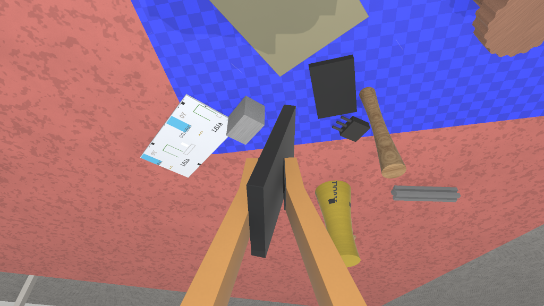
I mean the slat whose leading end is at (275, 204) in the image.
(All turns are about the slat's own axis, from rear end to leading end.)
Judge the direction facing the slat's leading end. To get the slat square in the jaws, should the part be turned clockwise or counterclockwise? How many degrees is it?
14.3° clockwise
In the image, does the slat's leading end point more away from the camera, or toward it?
away
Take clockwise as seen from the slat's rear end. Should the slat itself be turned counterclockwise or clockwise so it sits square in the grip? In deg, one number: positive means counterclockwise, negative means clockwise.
14.3
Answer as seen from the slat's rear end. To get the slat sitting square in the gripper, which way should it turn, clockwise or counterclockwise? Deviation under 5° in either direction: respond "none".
counterclockwise
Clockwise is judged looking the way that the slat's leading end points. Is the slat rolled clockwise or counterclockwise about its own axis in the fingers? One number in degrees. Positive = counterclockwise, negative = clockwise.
-14.3
